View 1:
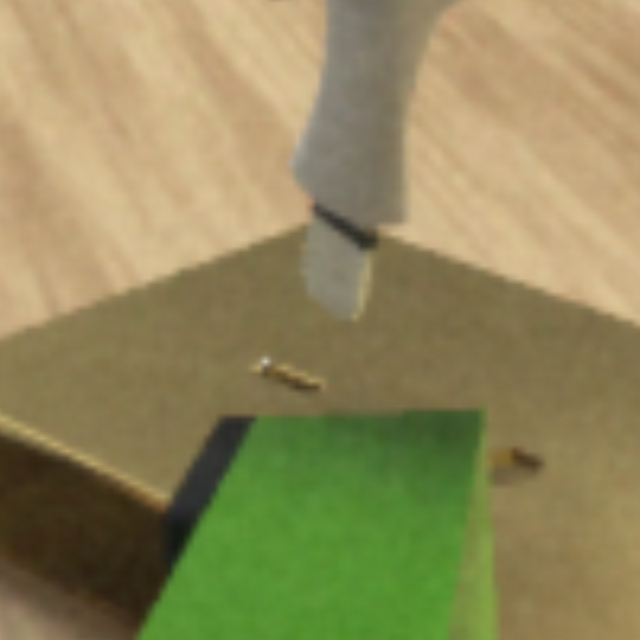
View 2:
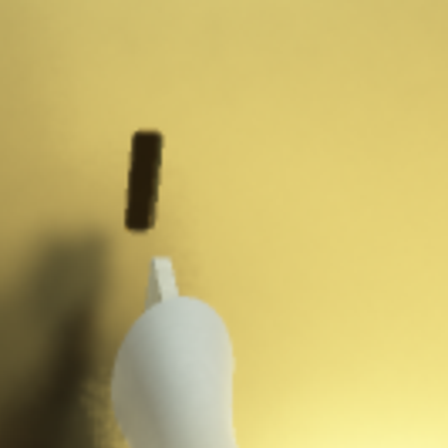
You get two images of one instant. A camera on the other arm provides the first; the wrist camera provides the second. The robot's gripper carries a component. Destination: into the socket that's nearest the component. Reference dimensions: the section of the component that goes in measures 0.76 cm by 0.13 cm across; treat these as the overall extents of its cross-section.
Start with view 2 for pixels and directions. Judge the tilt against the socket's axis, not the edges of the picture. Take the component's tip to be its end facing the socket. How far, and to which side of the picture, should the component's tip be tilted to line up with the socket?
5° to the left
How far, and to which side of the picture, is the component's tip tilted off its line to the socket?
5° to the right
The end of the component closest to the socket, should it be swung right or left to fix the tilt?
It should be swung left.
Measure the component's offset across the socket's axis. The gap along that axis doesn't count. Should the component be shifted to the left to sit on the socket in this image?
No
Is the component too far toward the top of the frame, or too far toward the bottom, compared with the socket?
Too far toward the bottom
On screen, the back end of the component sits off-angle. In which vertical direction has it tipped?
Down
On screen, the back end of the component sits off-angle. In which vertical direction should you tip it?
Up
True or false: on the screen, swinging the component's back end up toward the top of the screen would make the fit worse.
False
